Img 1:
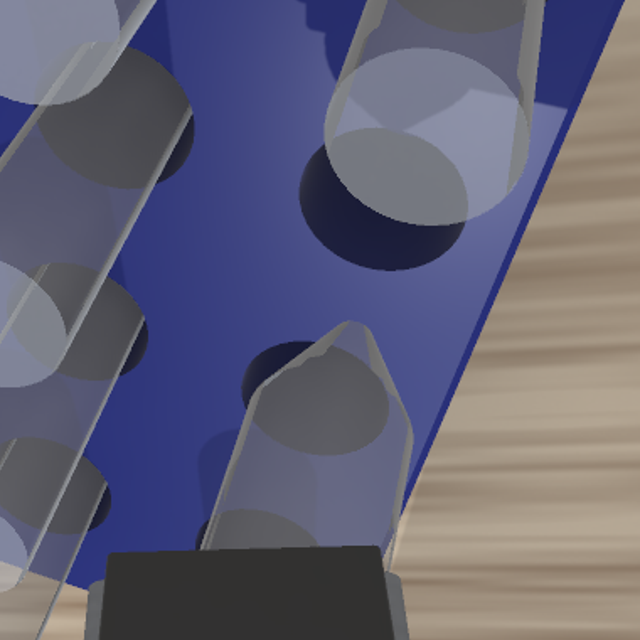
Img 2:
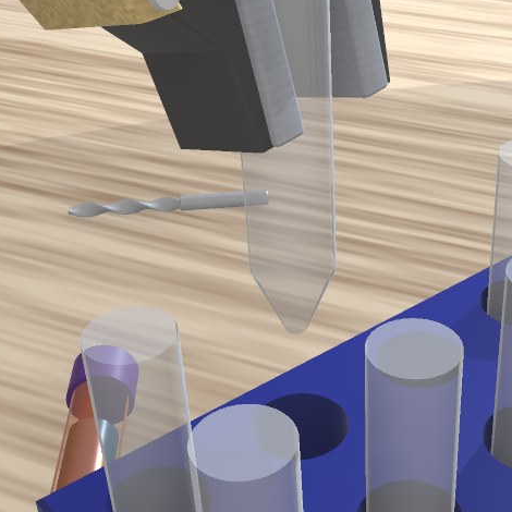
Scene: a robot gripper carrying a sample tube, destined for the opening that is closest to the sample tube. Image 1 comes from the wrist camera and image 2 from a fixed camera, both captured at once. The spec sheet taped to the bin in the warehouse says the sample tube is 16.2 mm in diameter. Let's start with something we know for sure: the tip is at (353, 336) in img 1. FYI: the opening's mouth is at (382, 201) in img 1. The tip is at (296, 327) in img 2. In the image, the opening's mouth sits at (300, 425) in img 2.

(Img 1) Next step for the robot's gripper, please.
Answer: It's lined up and straight, so push it straight in.
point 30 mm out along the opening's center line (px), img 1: (339, 362)
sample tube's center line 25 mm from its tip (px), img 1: (308, 509)
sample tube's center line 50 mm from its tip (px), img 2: (283, 88)
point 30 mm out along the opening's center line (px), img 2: (293, 307)
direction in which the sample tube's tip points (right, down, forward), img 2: [0.01, 0.84, 0.54]
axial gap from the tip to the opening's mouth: 24.2 mm
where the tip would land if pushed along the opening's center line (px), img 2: (301, 421)
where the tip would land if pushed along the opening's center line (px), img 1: (386, 209)
